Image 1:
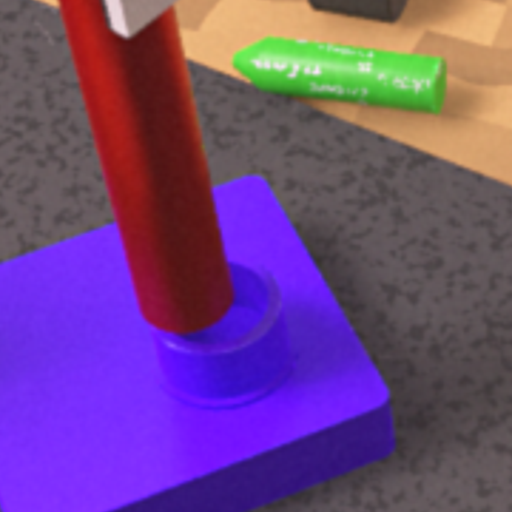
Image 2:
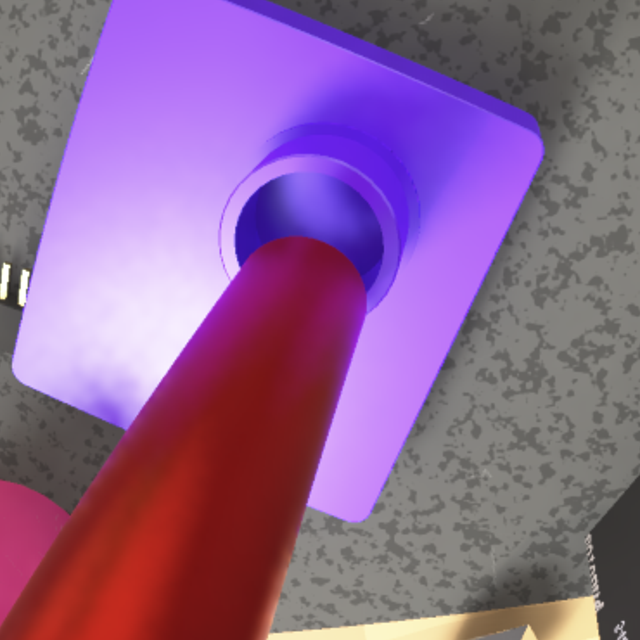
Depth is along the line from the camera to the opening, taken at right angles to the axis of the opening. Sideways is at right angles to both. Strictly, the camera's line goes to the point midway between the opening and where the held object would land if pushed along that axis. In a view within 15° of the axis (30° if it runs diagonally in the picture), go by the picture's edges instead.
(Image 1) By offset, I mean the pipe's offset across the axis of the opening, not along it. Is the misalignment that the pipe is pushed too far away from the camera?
No

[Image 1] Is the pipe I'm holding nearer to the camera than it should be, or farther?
It's nearer than it should be.

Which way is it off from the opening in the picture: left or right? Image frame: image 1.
Left
